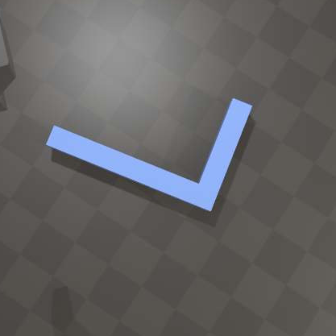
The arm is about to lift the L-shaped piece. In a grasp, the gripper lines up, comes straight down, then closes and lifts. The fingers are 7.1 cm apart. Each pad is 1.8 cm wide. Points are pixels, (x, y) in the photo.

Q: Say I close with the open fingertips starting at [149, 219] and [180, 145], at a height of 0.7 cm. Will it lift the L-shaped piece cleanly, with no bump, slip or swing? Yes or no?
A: Yes
